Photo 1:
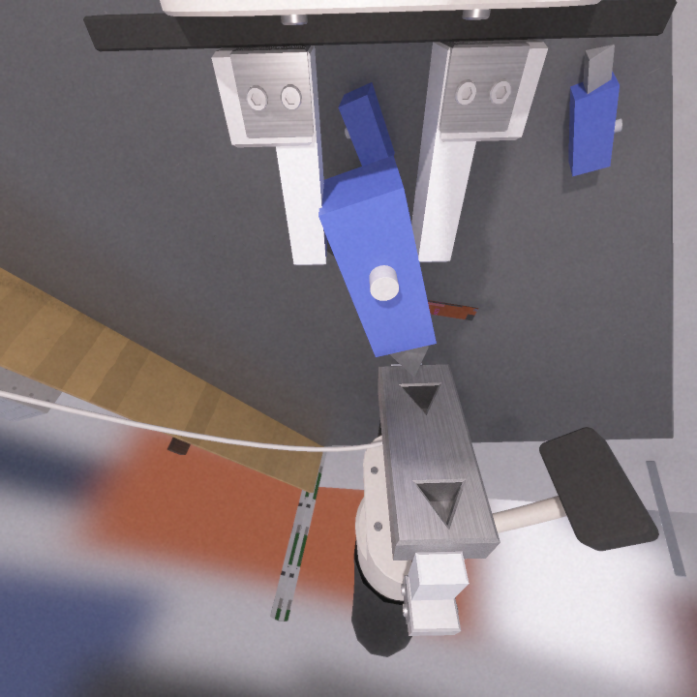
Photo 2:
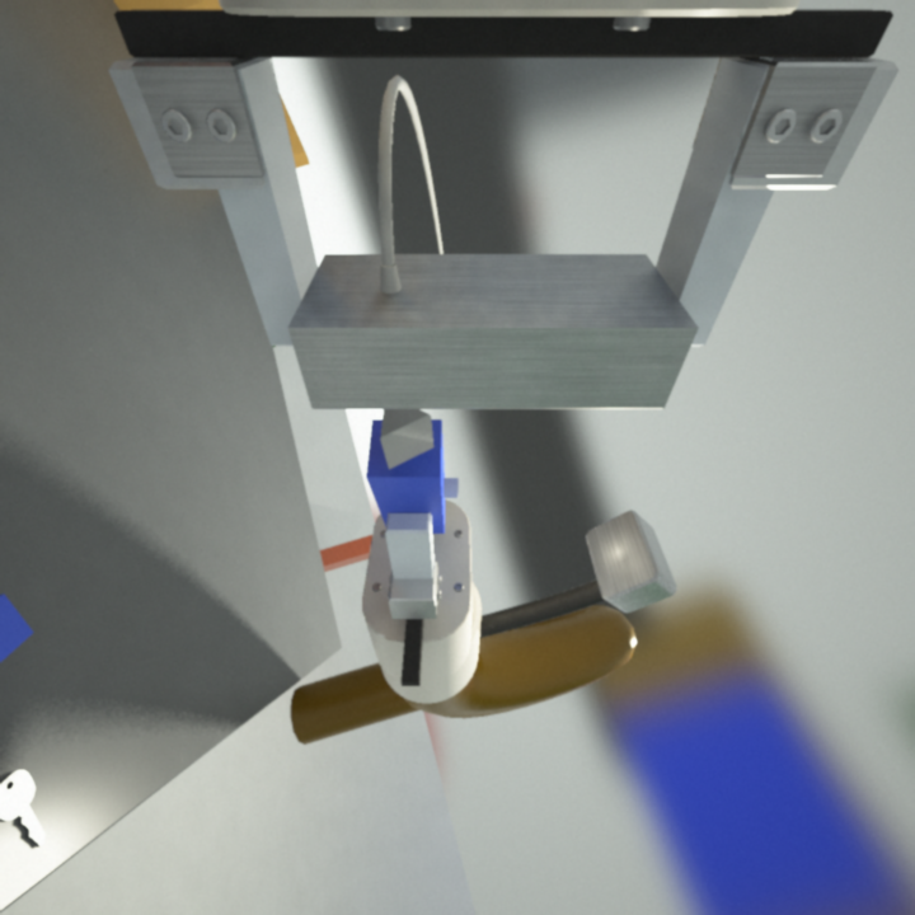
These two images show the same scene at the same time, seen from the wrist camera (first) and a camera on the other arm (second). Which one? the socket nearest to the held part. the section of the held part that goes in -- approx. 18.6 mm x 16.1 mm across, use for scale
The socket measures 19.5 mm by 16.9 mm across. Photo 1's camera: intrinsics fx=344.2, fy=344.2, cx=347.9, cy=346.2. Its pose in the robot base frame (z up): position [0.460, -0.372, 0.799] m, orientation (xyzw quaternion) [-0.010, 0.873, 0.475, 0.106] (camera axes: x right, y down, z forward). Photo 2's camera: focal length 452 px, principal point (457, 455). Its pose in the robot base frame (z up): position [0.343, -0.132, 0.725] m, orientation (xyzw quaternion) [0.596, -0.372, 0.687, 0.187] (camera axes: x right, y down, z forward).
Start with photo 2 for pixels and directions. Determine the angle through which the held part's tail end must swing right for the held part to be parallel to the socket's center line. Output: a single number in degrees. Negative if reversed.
-2
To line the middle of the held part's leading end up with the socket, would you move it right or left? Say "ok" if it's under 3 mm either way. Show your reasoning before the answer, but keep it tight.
Leading end at (398, 414), socket at (399, 370)
Gap along the axis ≈ 22.3 mm
Pushed straight in, it lands at (391, 356)
Its miss has a component of 6.7 px left
Scale that way ≈ 3.45 px/mm
Offset = 6.7 / 3.45 = 1.9 mm
Answer: ok
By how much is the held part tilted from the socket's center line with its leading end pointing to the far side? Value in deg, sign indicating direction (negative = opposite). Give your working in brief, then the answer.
Leading end at (398, 414)
50 mm back along its center line: (411, 478)
If it were straight, that would be at (409, 506)
The difference has a component of 24.5 px to the far side
At about 1.83 px/mm, that's 24.5 / 1.83 = 13.4 mm
Its tail end leans asin(13.4 / 50) = 16° that way, so its leading end points to the near side
Answer: -16
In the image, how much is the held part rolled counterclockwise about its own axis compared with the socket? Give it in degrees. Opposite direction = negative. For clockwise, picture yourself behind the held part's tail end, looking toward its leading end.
0
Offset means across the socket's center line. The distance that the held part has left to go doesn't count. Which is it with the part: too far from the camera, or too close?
Too far from the camera, 7.4 mm.
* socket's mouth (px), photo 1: (422, 393)
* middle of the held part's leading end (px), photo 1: (411, 360)
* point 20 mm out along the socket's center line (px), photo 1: (426, 368)
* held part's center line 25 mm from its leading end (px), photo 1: (400, 323)
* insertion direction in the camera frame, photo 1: [0.05, 0.70, 0.72]
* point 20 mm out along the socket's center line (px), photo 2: (405, 423)
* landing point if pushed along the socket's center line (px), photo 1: (407, 389)
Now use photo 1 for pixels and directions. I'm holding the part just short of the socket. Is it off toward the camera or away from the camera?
It's off away from the camera.
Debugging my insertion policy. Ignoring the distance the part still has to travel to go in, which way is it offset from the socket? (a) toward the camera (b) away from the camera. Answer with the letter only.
b
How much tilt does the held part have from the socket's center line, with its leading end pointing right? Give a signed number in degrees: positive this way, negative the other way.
15
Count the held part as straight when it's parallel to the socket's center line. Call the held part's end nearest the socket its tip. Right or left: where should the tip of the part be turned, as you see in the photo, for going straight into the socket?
left
